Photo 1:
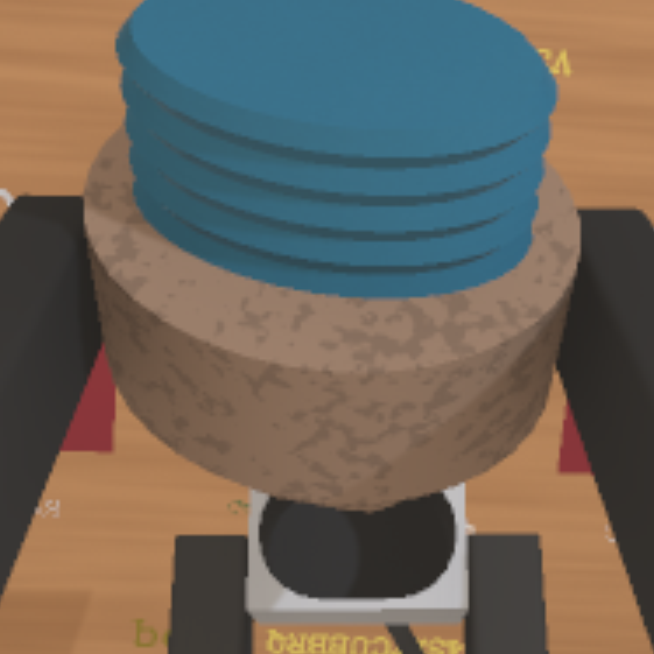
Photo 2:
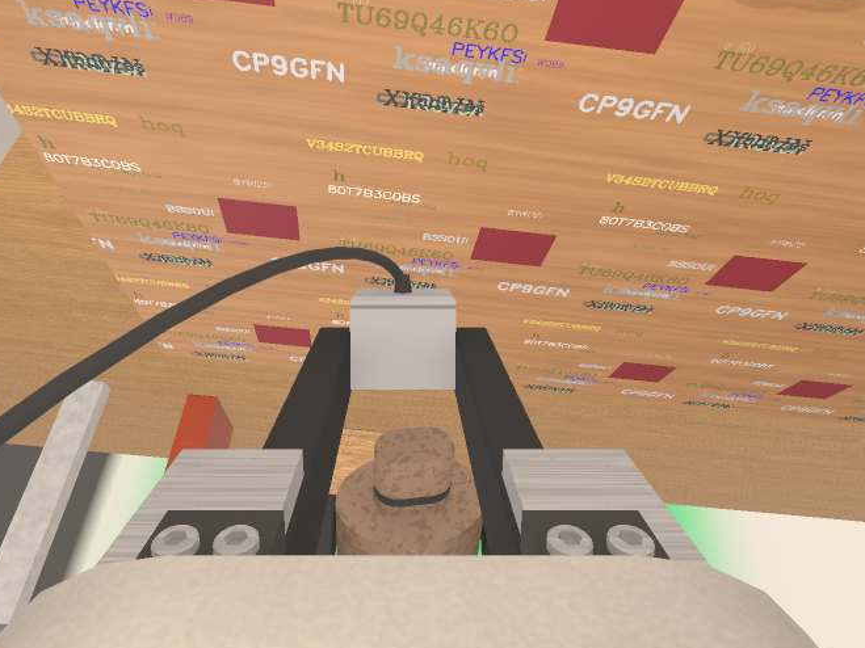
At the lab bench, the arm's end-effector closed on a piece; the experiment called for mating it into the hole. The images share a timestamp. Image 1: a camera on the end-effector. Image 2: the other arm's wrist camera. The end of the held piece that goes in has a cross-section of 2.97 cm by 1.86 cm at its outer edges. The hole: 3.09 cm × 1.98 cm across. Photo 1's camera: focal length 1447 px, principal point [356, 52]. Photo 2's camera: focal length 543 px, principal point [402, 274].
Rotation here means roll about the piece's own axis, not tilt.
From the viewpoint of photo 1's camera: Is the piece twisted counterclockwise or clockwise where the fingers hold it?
Clockwise
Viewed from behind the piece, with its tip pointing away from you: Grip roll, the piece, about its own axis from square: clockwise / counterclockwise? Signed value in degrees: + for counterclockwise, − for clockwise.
-9.9
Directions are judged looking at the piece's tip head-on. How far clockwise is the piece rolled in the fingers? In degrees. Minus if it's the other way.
-9.9
